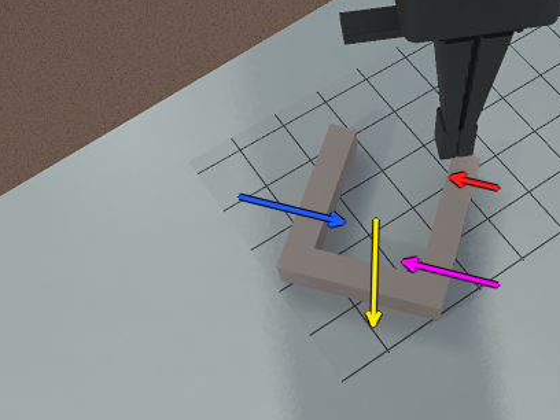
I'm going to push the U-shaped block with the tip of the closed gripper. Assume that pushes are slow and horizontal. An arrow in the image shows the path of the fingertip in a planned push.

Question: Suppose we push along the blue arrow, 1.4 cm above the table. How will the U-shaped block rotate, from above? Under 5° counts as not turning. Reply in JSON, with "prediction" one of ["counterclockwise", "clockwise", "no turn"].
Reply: {"prediction": "no turn"}
